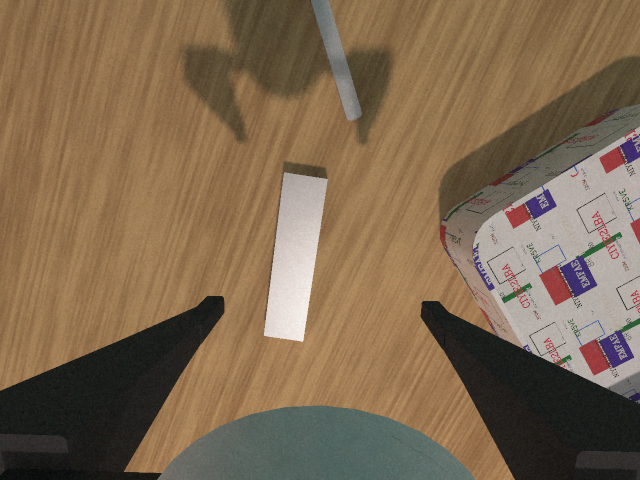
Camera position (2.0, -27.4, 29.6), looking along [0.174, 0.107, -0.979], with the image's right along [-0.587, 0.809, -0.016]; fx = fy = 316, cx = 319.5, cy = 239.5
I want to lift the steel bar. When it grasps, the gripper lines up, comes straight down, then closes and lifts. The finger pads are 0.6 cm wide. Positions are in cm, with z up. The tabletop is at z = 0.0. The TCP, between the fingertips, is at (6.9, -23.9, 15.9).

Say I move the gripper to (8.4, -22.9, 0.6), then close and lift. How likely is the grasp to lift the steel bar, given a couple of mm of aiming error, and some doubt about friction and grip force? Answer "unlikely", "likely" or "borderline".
borderline

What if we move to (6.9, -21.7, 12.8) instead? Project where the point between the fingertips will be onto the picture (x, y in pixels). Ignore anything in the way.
(354, 306)

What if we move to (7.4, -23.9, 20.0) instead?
(313, 367)

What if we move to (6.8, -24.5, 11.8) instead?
(316, 272)

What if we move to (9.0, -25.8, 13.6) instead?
(271, 300)
